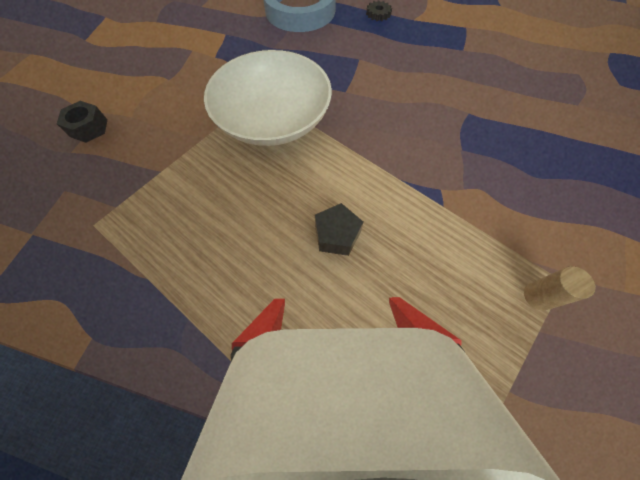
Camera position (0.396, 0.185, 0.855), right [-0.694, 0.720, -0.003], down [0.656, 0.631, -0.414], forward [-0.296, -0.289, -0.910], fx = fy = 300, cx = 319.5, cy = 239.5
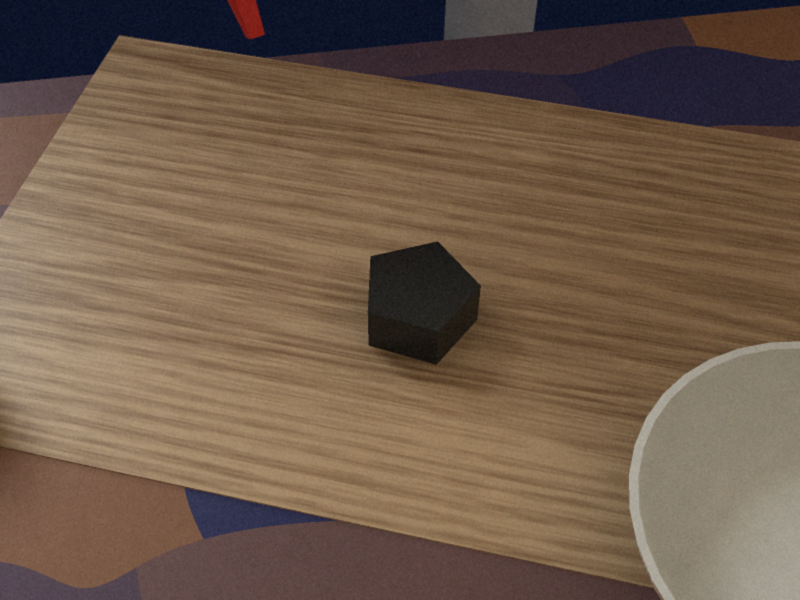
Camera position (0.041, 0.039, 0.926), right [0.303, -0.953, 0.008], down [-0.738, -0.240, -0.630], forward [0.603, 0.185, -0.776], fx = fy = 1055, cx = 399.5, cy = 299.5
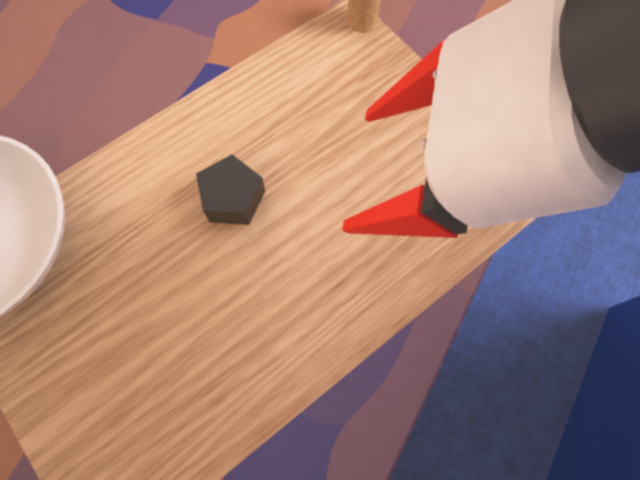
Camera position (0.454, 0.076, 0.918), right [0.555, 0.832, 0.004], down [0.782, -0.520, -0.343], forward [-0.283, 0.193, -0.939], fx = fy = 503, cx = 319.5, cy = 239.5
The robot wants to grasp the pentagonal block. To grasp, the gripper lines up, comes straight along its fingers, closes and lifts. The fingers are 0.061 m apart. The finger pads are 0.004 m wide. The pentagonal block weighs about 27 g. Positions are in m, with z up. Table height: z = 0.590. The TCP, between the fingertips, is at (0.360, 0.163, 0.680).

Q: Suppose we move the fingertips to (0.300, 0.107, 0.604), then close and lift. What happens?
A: It's held firmly, and lifts cleanly.

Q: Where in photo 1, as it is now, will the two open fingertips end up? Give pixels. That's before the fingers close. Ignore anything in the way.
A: (299, 232) and (365, 231)
